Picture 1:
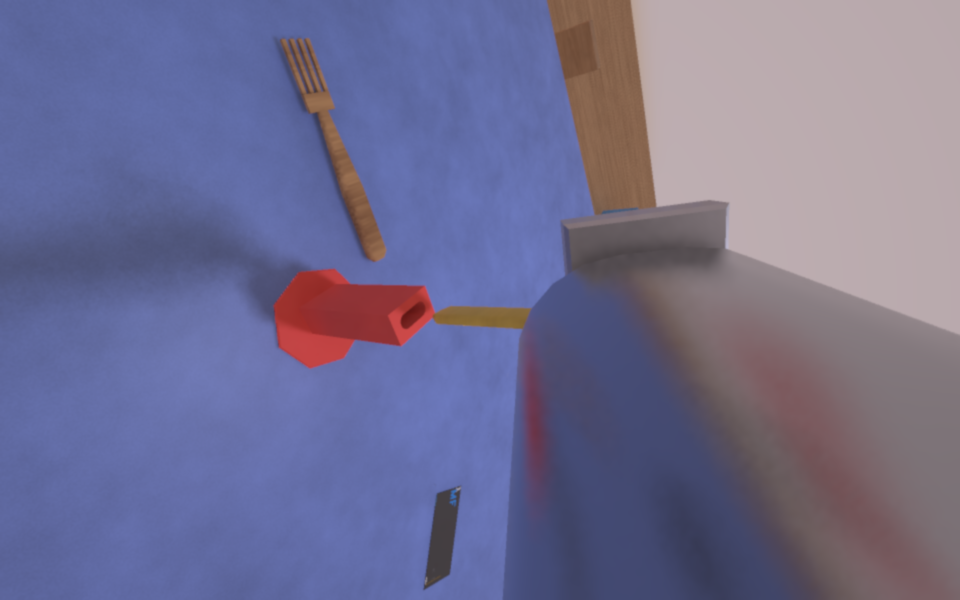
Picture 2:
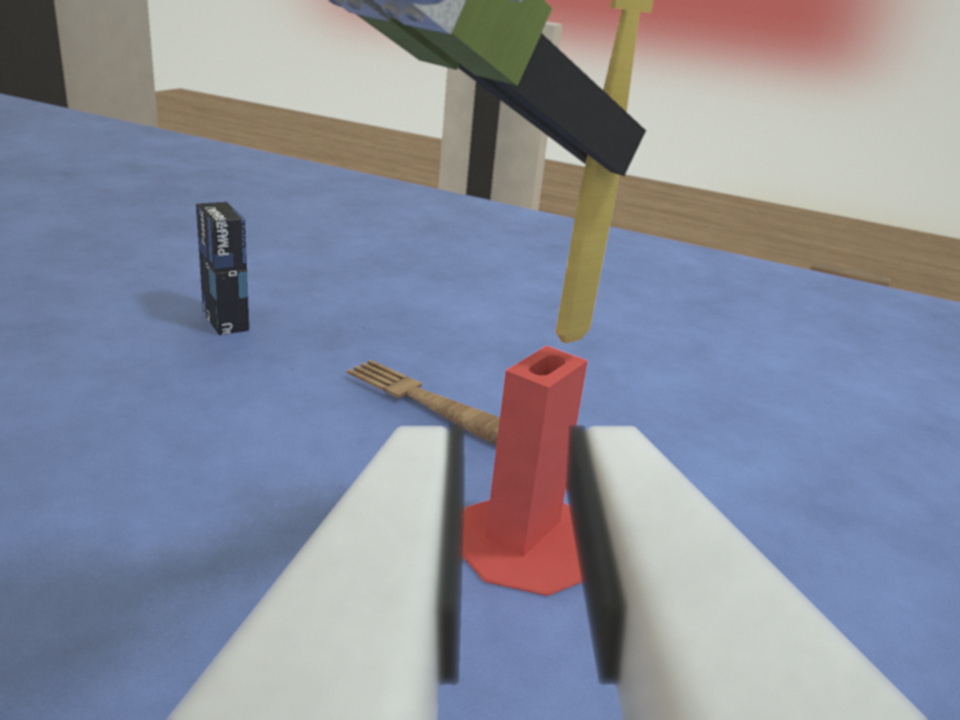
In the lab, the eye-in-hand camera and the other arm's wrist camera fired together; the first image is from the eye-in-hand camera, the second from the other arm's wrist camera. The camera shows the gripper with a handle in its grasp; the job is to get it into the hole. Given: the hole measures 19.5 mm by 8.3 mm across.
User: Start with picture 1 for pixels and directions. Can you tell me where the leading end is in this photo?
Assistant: (438, 314)
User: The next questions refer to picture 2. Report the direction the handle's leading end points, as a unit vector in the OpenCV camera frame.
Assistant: [-0.12, 0.90, 0.41]
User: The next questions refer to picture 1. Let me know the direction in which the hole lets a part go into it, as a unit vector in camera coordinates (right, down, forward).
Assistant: [-0.82, -0.04, 0.57]
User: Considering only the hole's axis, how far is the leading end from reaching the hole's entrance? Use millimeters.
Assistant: 9 mm
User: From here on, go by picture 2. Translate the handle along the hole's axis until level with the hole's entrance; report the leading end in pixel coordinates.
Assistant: (567, 361)
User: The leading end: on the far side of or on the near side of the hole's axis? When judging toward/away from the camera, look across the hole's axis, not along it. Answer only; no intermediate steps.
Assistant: far side
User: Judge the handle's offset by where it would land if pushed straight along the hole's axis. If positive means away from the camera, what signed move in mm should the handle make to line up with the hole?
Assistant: -5 mm
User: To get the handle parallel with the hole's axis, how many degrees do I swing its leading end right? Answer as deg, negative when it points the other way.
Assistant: 1
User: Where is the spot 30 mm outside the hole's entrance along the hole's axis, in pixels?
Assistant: (558, 289)
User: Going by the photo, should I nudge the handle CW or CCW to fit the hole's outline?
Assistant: Nudge it 13° CCW.
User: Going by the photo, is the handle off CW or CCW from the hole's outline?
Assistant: It's off 13° CW.
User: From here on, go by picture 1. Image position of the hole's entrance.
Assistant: (413, 315)
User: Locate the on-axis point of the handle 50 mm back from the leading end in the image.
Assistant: (525, 318)
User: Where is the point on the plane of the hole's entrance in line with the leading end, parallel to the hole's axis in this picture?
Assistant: (425, 313)
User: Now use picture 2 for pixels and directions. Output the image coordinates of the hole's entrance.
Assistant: (547, 365)
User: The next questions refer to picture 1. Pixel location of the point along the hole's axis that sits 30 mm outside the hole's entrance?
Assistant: (459, 318)
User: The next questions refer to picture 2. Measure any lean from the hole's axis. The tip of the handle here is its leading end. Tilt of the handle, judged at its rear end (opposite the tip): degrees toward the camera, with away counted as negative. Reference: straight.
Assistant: -2°
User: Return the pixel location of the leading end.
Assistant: (571, 339)
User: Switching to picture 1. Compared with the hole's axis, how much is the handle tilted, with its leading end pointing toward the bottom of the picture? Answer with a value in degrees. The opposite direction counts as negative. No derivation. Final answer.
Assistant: 1
